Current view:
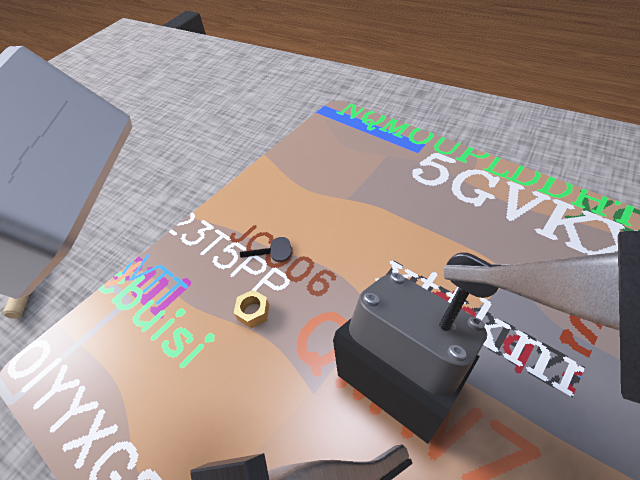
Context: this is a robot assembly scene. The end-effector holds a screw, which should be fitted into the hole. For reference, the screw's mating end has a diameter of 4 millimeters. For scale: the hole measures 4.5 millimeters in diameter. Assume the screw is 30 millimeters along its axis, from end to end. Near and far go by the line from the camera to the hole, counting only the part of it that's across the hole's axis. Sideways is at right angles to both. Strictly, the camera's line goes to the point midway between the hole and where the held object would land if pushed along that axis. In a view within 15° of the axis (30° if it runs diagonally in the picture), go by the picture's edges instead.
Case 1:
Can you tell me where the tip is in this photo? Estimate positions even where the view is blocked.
x=443, y=327

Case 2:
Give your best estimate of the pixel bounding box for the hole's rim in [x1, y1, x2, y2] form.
[443, 321, 455, 330]

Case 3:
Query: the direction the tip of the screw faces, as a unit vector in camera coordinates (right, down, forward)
[-0.21, 0.82, 0.54]

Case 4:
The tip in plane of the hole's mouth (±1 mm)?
Yes

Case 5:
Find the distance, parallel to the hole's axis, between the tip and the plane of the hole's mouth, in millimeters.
0.6 mm

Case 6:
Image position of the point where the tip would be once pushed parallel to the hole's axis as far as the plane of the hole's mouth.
x=443, y=328

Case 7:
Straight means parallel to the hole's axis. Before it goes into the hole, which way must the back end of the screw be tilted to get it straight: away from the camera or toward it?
The back end must be tilted 2.4° away from the camera.

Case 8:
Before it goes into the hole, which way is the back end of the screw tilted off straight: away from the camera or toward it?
The back end is tilted 2.4° toward the camera.

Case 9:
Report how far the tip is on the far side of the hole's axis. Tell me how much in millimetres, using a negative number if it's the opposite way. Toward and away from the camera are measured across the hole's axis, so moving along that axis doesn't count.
-3.6

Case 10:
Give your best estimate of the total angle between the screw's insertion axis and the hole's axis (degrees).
2.7°
